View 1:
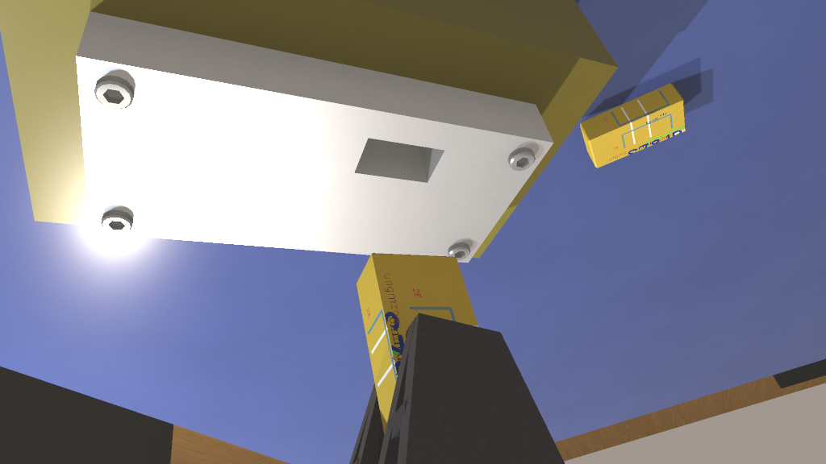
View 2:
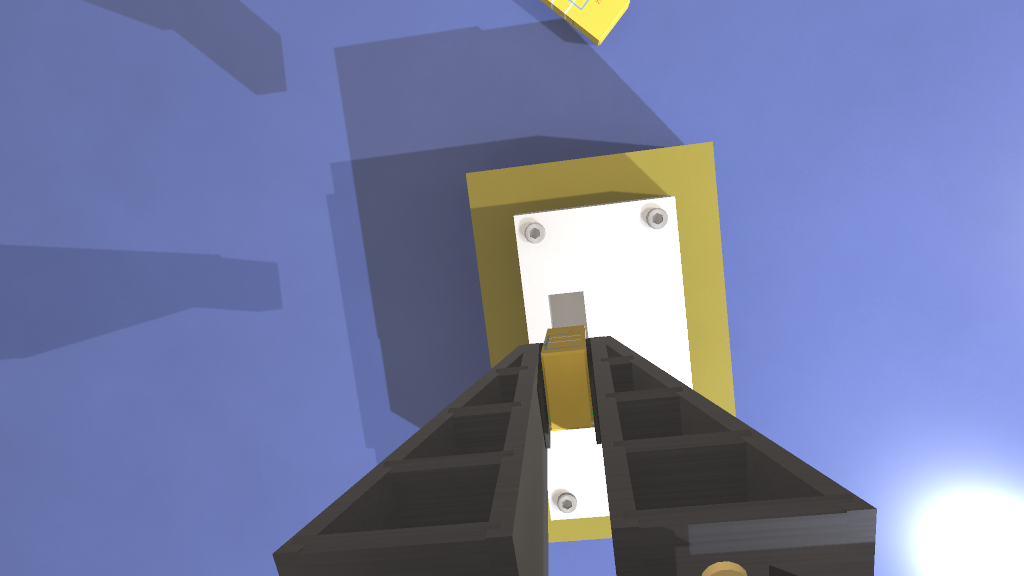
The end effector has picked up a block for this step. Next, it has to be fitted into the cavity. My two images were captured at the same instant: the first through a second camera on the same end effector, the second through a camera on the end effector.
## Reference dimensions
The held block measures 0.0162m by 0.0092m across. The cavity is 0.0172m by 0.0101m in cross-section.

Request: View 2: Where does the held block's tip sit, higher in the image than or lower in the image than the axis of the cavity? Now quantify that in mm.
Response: 3.6 mm lower
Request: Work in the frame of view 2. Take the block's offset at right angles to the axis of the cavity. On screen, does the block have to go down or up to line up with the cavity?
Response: Up
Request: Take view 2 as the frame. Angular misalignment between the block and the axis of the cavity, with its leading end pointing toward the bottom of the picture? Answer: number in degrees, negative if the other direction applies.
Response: 2
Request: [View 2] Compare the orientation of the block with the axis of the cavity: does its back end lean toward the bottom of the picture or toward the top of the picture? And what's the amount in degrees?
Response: 2° up
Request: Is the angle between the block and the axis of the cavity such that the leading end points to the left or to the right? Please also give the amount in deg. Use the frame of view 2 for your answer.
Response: 0°
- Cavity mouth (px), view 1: (399, 161)
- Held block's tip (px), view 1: (405, 268)
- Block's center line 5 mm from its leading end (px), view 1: (411, 291)
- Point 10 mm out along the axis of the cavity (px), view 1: (407, 196)
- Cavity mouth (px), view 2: (568, 322)
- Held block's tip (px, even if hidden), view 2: (569, 358)
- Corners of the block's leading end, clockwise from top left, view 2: (549, 330), (582, 326), (589, 386), (556, 389)
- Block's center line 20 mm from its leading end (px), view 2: (568, 376)
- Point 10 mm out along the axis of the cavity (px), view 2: (568, 329)
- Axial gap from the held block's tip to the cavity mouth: 28.3 mm
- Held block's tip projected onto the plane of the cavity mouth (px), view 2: (570, 334)
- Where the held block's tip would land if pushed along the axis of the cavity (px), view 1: (383, 159)
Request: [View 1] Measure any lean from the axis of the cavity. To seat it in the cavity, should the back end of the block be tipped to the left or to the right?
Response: left
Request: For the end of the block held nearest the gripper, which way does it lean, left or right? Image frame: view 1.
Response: right
